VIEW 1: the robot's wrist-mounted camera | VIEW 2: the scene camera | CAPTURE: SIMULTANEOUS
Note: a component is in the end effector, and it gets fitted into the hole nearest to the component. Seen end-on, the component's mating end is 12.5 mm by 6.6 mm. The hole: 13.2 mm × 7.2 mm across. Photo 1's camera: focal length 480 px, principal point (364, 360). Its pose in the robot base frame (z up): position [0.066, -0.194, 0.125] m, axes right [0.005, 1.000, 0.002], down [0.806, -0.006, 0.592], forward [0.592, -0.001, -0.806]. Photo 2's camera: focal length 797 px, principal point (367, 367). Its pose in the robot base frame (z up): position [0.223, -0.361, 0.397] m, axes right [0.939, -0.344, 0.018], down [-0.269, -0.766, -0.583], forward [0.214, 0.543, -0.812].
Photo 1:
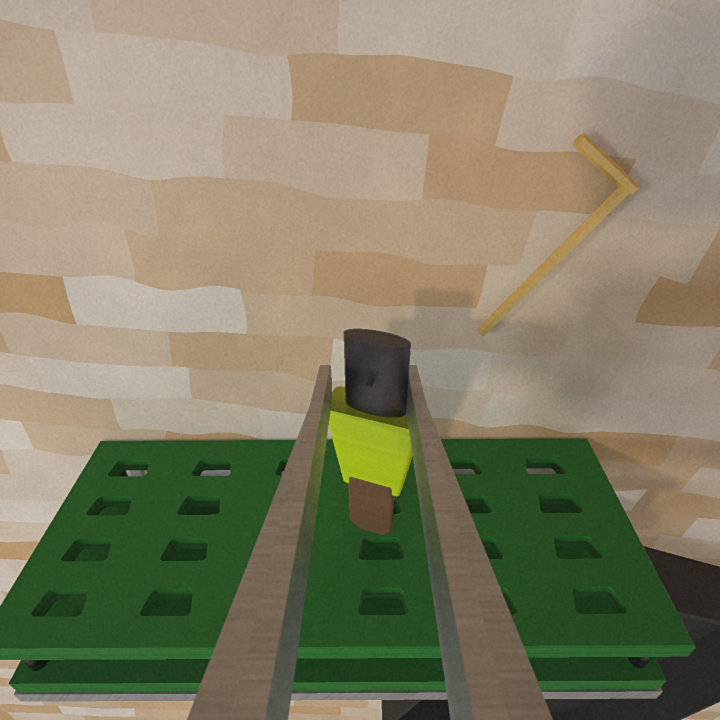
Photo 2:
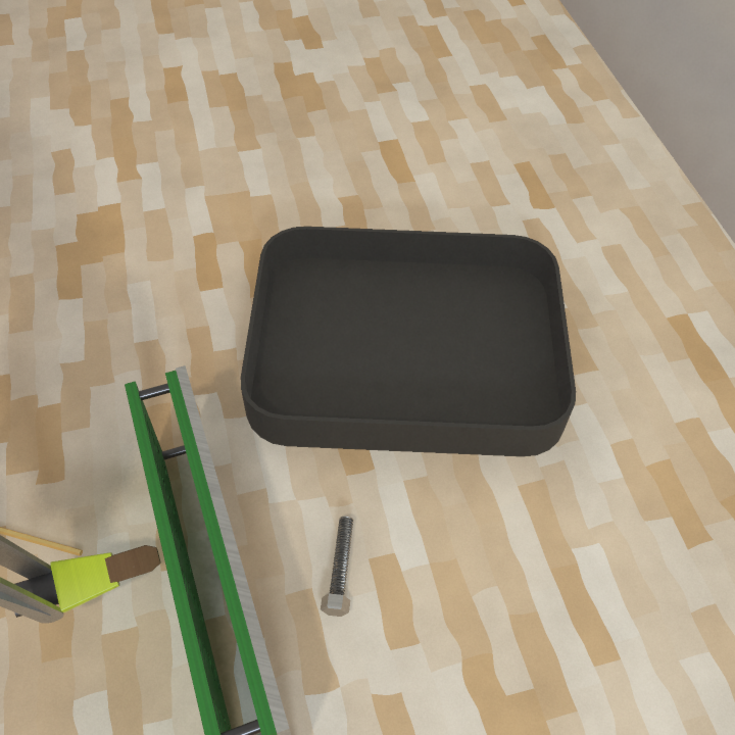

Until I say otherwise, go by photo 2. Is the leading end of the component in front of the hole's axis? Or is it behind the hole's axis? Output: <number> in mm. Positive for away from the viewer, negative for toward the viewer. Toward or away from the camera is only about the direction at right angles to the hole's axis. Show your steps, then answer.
Photo 2: tip at (158, 555), hole at (166, 544)
Photo 1: tip at (373, 525), hole at (381, 548)
Let g be the gap along the axis, d the offset away from photo 2's camera, and s the offset downward in photo 2
s ≈ 3.8 mm
In photo 2 it looks 4.8 mm out along the axis: 1.0 g - 0.08 d = 4.8
In photo 1 it looks 6.0 mm out along the axis: 0.54 g + 0.78 d + 0.32 s = 6.0
Solving: g = 5.0 mm, d = 2.7 mm
Answer: 2.7
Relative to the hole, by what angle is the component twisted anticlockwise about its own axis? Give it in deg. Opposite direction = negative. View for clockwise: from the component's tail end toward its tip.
-19
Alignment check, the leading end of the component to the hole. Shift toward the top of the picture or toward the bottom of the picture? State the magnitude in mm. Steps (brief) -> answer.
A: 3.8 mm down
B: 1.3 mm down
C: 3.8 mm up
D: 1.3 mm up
Tip at (158, 555), hole at (166, 544)
Gap along the axis ≈ 5.0 mm
Pushed straight in, it lands at (169, 552)
Its miss has a component of 8.3 px toward the bottom of the picture
Scale that way ≈ 2.16 px/mm
Offset = 8.3 / 2.16 = 3.8 mm
Answer: C
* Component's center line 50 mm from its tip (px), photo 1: (375, 394)
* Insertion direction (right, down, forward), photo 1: [0.01, 0.81, 0.59]
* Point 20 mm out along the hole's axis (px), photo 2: (123, 558)
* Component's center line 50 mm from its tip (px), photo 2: (49, 589)
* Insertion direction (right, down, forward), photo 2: [0.94, -0.27, 0.21]
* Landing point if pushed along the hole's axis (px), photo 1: (372, 535)
